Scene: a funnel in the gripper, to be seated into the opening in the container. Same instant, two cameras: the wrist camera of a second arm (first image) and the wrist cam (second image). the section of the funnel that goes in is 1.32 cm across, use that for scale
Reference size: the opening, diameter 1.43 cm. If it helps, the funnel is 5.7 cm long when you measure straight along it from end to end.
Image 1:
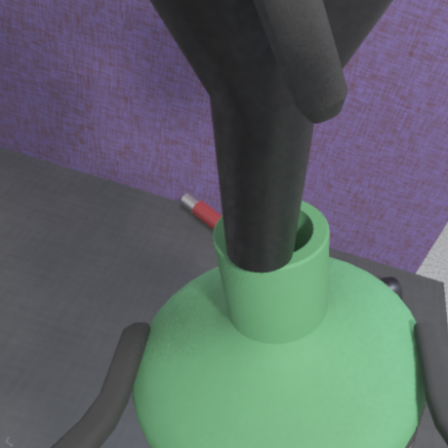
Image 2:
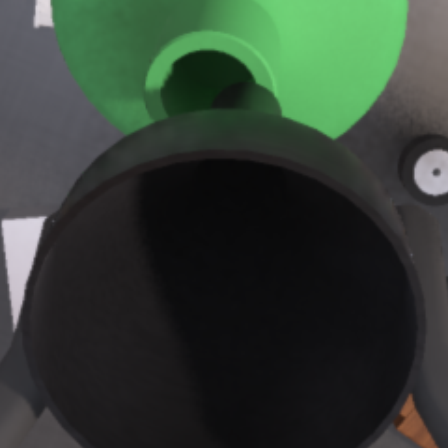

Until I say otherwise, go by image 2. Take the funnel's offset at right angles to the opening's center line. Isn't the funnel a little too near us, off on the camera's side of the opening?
No
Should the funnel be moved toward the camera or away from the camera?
toward the camera
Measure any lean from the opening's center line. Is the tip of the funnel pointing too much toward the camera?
No
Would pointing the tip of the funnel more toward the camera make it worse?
No
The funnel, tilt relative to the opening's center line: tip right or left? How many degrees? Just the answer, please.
left, 1°
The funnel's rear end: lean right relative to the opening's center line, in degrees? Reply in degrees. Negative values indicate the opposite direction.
1
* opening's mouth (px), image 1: (271, 229)
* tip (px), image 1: (260, 249)
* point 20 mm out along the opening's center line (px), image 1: (261, 117)
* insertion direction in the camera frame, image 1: [0.00, 0.70, 0.72]
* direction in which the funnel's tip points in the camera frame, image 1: [-0.11, 0.69, 0.71]
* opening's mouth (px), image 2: (209, 95)
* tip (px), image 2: (245, 116)
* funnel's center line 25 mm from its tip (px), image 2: (239, 187)
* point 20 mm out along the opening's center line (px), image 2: (194, 160)
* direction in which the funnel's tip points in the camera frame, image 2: [-0.02, -0.34, 0.94]
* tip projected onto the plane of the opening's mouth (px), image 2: (246, 114)
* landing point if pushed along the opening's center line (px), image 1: (260, 252)
